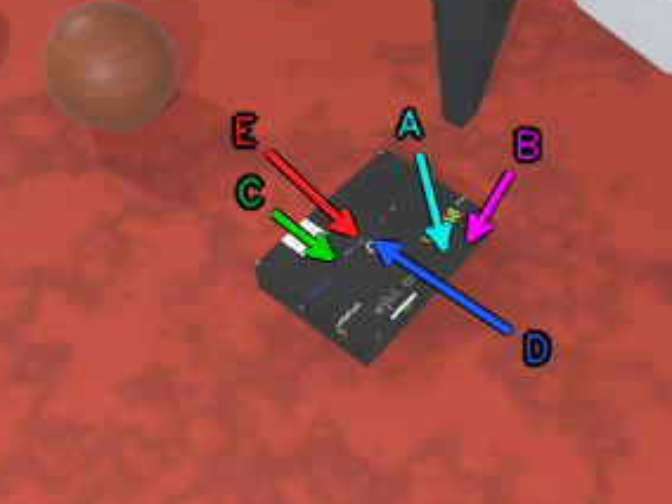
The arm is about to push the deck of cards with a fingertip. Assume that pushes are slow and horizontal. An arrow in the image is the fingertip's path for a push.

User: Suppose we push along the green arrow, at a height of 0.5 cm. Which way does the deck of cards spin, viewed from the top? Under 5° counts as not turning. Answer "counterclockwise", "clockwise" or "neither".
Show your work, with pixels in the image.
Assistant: The push goes from [275, 214] to [329, 256].
In the image, it goes mostly right.
The center of mass is at [376, 250].
The push's line passes below the center of mass.
Pushing right, below the center of mass, turns it counterclockwise.
Answer: counterclockwise
